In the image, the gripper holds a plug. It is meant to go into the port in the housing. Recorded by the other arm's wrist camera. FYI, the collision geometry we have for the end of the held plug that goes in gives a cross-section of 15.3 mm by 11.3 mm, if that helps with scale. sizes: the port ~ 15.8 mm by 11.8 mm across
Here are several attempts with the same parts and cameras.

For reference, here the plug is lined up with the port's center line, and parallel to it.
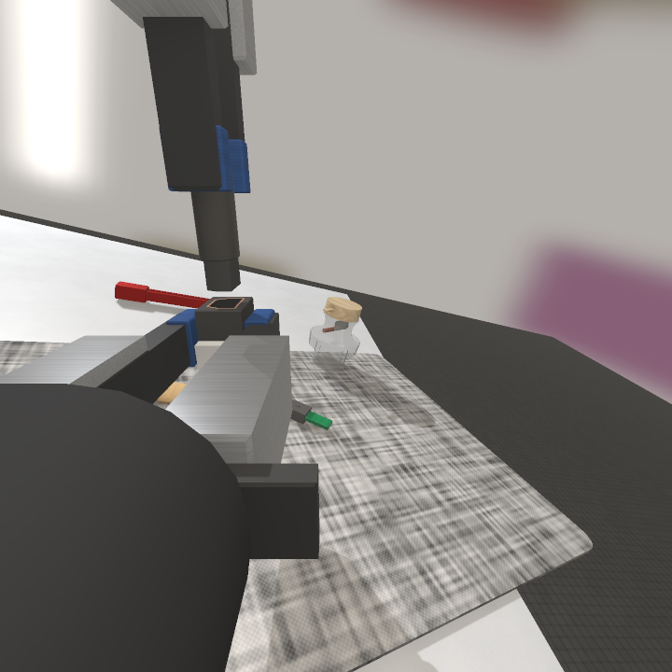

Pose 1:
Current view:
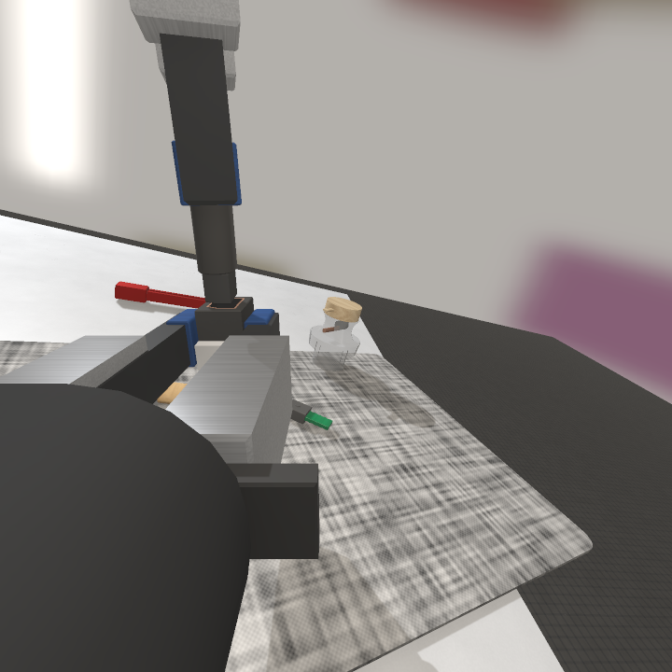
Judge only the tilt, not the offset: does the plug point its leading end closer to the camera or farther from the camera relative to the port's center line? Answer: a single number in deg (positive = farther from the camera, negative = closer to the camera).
2
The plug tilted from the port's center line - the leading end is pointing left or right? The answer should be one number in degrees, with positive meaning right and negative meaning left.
-1
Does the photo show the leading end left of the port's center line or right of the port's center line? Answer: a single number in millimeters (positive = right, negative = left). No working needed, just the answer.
-1.6
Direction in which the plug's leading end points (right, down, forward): [-0.02, 0.93, 0.38]

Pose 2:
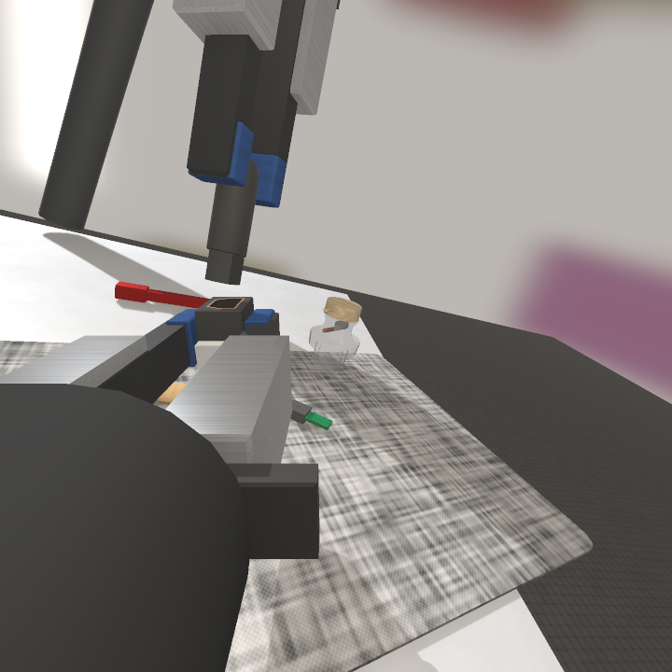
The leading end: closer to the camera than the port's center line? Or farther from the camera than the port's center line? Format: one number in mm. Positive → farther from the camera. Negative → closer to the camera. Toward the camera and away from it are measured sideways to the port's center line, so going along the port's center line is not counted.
1.9
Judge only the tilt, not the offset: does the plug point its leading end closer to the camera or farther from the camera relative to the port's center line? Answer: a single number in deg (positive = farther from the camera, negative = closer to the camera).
-9
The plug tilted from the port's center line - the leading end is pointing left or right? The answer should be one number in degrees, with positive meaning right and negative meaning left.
-15
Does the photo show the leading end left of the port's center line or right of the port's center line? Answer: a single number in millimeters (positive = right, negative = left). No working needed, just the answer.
-0.5
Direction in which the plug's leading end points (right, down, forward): [-0.20, 0.97, 0.12]

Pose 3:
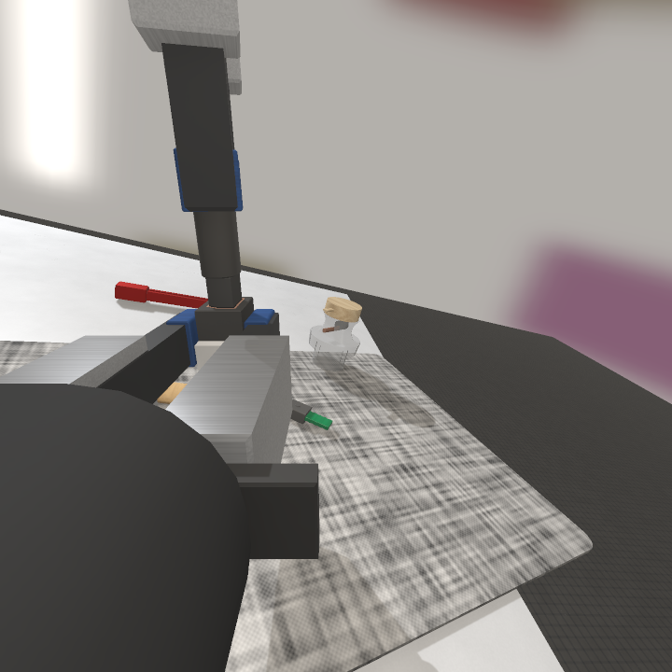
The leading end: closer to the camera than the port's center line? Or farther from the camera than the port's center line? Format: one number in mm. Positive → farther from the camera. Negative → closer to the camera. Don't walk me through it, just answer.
-0.1
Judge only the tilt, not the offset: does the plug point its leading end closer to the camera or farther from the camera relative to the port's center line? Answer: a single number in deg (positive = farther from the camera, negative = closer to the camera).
0
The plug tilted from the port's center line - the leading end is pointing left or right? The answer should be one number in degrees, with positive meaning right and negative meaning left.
0
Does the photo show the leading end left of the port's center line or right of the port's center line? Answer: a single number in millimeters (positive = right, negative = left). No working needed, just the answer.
0.0
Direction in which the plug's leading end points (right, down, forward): [0.00, 0.94, 0.35]

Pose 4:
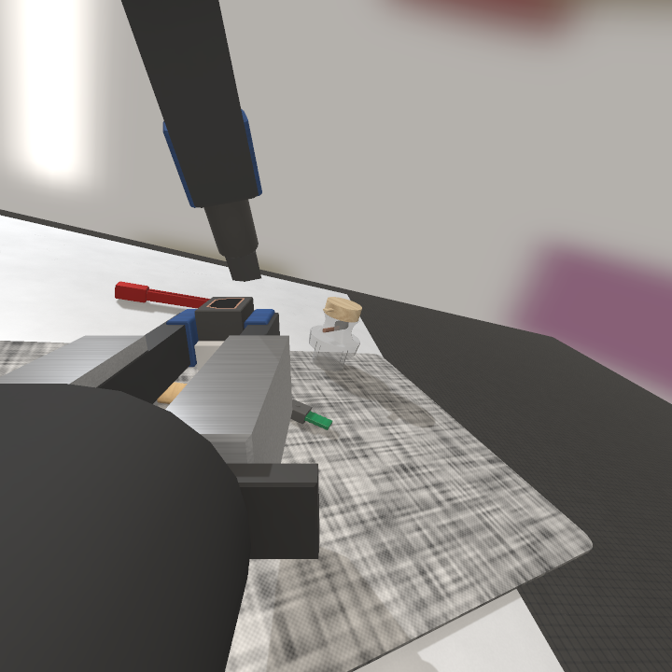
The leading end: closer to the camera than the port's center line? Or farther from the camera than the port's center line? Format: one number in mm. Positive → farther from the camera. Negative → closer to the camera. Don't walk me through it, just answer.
-13.2
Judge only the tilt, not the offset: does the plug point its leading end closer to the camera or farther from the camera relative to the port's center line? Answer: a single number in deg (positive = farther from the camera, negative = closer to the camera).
27
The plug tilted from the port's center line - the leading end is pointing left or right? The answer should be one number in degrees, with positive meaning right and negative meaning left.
9
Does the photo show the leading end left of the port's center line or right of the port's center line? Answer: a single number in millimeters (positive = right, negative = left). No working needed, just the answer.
9.7
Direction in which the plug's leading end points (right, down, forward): [0.03, 0.65, 0.76]

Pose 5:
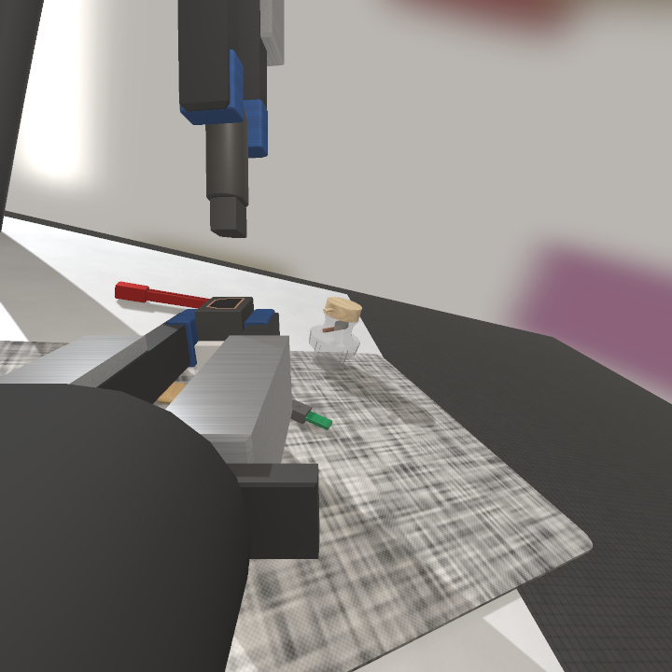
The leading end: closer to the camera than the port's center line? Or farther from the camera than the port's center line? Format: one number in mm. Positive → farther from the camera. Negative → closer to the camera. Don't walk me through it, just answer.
-2.2
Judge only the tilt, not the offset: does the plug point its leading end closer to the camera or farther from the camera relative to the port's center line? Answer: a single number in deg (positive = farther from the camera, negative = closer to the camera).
-16
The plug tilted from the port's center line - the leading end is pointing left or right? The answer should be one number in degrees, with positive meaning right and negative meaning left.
-6
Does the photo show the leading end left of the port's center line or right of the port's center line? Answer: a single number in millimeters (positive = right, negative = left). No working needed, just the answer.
4.3
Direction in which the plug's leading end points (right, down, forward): [-0.01, 1.00, 0.06]

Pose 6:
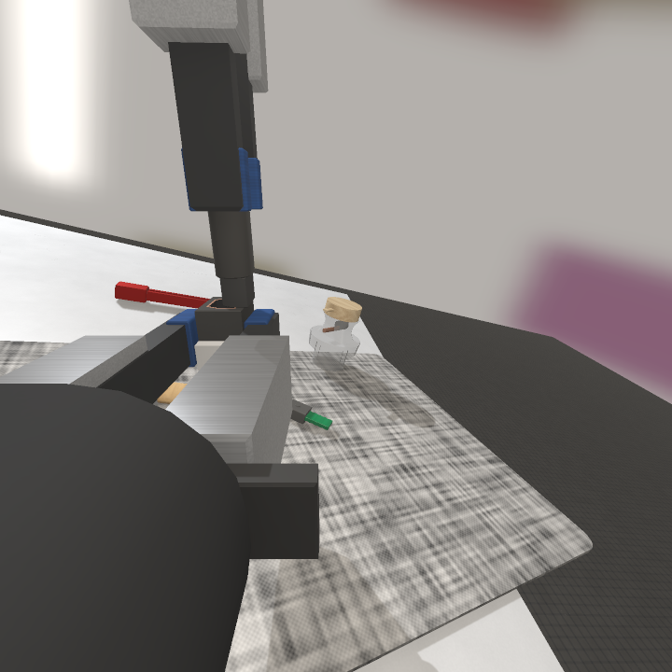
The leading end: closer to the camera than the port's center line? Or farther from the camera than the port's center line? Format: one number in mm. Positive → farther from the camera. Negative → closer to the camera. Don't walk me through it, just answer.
-2.2
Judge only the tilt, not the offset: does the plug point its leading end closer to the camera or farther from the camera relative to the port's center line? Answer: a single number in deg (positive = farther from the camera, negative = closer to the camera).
1
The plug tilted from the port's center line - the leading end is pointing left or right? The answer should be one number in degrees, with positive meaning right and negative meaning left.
0
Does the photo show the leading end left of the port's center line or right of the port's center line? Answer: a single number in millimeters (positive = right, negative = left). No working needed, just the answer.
5.9
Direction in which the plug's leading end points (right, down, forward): [0.00, 0.93, 0.37]

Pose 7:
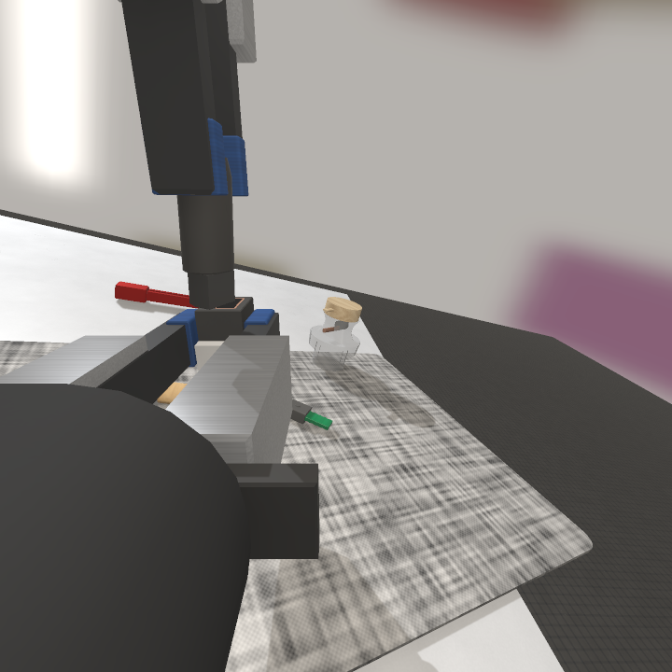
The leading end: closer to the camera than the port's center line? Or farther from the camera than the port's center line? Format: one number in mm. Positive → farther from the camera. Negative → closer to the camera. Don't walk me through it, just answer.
-20.1
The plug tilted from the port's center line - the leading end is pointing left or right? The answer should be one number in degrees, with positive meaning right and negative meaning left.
-4
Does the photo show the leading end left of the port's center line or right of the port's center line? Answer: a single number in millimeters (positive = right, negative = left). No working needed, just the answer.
-5.8
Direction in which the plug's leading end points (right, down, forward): [-0.07, 0.94, 0.33]
